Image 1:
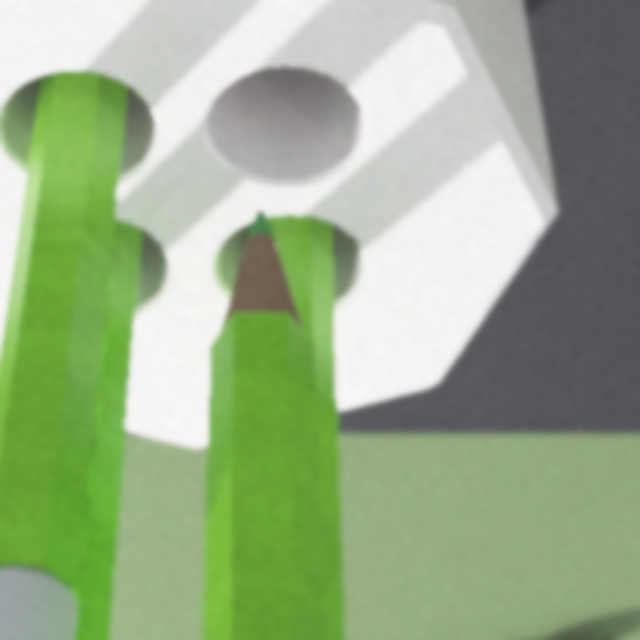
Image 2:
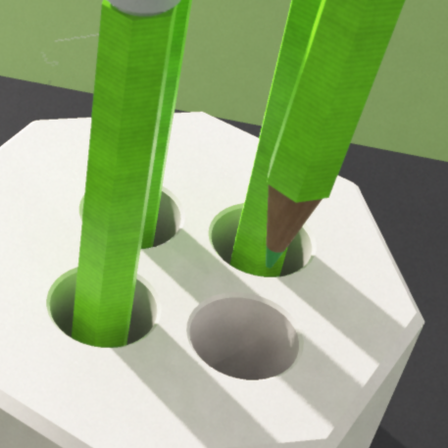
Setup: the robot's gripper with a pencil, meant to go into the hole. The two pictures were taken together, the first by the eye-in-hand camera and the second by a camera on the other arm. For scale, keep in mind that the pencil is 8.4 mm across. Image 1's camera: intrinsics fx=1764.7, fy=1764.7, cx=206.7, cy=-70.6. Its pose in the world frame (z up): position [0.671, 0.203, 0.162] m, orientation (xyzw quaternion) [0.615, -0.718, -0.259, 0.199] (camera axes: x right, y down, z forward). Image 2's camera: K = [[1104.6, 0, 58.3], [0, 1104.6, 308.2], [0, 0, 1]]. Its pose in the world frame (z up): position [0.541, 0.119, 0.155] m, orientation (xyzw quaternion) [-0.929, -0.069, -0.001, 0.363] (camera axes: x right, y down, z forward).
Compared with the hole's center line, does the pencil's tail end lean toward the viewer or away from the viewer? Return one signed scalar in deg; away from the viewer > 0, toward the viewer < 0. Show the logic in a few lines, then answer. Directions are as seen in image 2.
Leading end at x=269, y=265
30 mm back along its center line: x=337, y=71
If it were straight, that would be at x=323, y=66
The difference has a component of 2.0 px toward the viewer
At about 5.38 px/mm, that's 2.0 / 5.38 = 0.4 mm
Its tail end leans asin(0.4 / 30) = 1° that way, so its leading end points away from the viewer
Final answer: -1
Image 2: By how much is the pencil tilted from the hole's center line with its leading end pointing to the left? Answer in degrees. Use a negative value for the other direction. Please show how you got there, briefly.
Leading end at x=269, y=265
30 mm back along its center line: x=337, y=71
If it were straight, that would be at x=323, y=66
The difference has a component of 14.9 px to the right
At about 9.64 px/mm, that's 14.9 / 9.64 = 1.5 mm
Its tail end leans asin(1.5 / 30) = 3° that way, so its leading end points to the left
Final answer: 3
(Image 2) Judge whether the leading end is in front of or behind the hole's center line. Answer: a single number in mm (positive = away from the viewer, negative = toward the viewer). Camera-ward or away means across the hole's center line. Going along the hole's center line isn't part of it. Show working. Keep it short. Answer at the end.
Image 2: leading end at x=269, y=265, hole at x=244, y=335
Image 1: leading end at x=260, y=213, hole at x=285, y=128
Let g be the gap along the axis, d the offset away from image 2's camera, and s the offset to the right in image 2
s ≈ 0.7 mm
In image 2 it looks 9.2 mm out along the axis: 0.68 g + 0.73 d = 9.2
In image 1 it looks -2.2 mm across the axis (right is positive): -1.0 d + 0.04 s = -2.2
Solving: g = 11.1 mm, d = 2.2 mm
Final answer: 2.2
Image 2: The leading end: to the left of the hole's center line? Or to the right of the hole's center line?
right
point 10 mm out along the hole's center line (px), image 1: x=286, y=209
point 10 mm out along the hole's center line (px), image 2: x=258, y=282
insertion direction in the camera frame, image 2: [-0.05, 0.67, 0.74]
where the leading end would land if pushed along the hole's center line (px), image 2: x=252, y=324
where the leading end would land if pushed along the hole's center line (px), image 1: x=261, y=122
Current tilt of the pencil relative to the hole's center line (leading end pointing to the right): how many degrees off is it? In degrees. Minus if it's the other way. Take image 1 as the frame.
-1
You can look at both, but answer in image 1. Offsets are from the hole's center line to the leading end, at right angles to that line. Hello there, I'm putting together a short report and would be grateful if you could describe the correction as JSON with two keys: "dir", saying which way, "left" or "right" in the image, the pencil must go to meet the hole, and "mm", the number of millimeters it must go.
{"dir": "right", "mm": 2.2}
